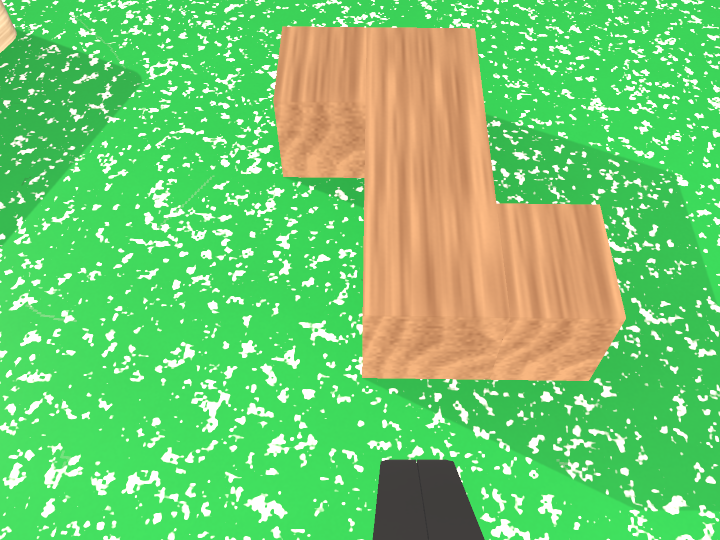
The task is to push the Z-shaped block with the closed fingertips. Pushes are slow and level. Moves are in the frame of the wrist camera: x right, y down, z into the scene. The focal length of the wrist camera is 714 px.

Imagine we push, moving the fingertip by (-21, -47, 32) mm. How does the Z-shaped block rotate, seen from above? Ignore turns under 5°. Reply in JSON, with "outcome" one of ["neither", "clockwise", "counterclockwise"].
{"outcome": "clockwise"}
